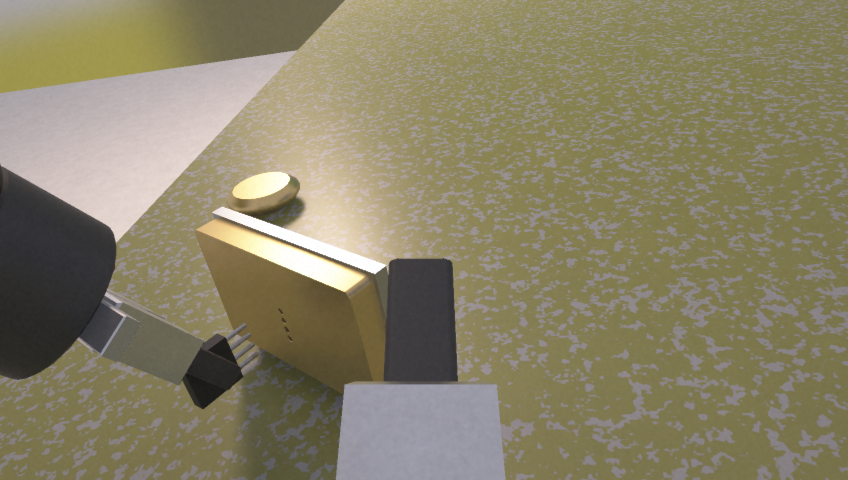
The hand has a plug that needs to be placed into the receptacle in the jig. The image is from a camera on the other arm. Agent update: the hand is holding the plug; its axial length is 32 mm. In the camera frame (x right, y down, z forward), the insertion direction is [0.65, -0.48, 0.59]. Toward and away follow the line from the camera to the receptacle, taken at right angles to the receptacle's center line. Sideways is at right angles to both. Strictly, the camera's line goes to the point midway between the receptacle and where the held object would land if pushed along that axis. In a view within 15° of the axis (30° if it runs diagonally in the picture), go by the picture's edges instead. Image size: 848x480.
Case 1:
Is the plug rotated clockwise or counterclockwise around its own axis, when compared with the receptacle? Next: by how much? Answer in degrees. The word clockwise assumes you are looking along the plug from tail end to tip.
Counterclockwise, 4°
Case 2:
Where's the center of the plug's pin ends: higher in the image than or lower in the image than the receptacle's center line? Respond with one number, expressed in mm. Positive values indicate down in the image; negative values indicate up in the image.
-3.6
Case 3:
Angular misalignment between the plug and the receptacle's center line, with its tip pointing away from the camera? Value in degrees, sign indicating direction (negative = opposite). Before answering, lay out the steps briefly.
Tip at (251, 339)
30 mm back along its center line: (193, 383)
If it were straight, that would be at (191, 382)
The difference has a component of 0.8 px towards the camera
At about 0.65 px/mm, that's 0.8 / 0.65 = 1.2 mm
Its tail end leans asin(1.2 / 30) = 2° that way, so its tip points away from the camera
So: +2
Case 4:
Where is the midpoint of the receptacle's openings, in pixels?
(285, 325)
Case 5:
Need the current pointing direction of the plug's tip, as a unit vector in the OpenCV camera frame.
[0.61, -0.49, 0.63]
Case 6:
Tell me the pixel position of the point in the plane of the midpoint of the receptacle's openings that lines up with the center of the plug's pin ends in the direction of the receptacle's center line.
(278, 319)
